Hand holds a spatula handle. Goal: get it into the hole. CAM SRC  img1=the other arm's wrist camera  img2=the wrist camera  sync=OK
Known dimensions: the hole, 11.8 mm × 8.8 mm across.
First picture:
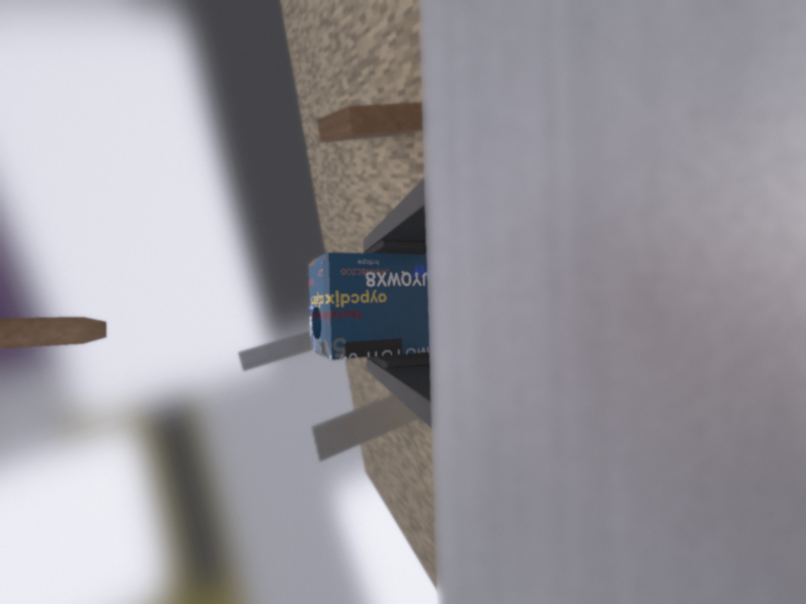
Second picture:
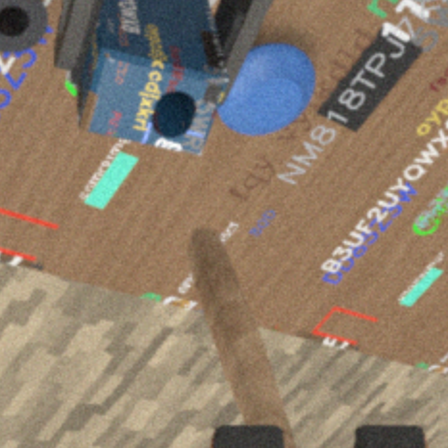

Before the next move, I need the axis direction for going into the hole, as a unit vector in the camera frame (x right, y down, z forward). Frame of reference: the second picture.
[-0.20, -0.70, 0.69]

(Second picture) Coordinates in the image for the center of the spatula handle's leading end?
(200, 239)

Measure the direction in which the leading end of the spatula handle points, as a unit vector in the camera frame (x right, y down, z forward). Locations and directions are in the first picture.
[0.79, -0.01, 0.61]

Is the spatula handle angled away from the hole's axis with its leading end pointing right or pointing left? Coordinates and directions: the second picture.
left

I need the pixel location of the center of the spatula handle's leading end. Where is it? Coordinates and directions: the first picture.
(106, 329)

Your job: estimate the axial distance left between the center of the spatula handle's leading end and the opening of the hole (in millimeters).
46.3 mm

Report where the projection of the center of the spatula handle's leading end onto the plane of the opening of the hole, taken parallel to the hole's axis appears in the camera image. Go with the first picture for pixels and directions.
(319, 320)

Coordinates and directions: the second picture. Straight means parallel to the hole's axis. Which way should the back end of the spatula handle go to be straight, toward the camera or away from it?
Away from the camera, by 12°.

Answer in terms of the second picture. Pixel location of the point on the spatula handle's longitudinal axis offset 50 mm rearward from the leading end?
(259, 399)

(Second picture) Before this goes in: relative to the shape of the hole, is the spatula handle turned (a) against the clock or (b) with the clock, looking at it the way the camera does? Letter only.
a

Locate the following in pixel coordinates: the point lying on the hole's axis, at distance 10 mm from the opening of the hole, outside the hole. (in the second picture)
(178, 141)

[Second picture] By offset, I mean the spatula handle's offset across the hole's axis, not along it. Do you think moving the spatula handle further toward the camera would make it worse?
Yes

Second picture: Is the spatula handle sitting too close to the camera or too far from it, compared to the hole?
Too close

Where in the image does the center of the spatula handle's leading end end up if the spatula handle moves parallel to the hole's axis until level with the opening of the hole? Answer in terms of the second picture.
(174, 100)

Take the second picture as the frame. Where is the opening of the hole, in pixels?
(173, 114)

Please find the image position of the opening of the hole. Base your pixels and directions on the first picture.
(316, 322)

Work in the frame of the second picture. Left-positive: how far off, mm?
-0.6 mm

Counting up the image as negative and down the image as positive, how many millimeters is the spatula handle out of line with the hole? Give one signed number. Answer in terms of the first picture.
-0.8 mm
